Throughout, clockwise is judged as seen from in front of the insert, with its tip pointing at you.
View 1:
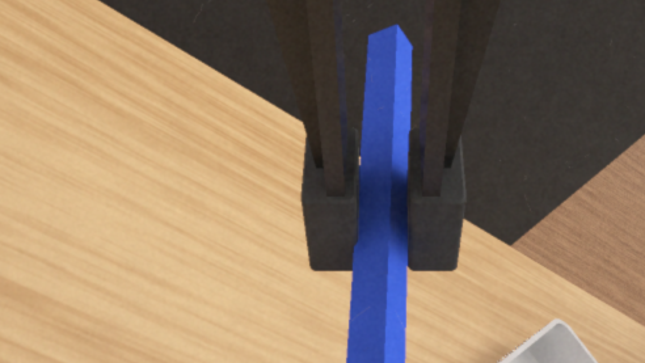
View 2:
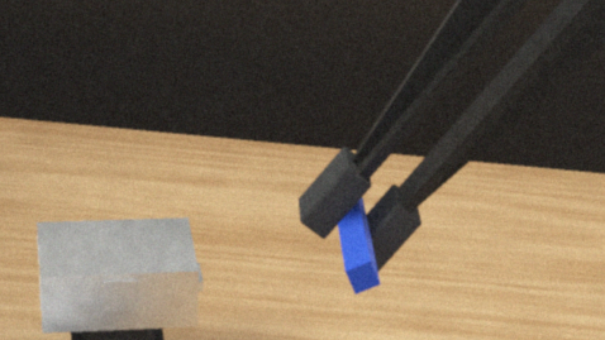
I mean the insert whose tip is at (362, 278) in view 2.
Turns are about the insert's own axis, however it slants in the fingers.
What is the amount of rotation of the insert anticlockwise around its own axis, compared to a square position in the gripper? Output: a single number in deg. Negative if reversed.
-28
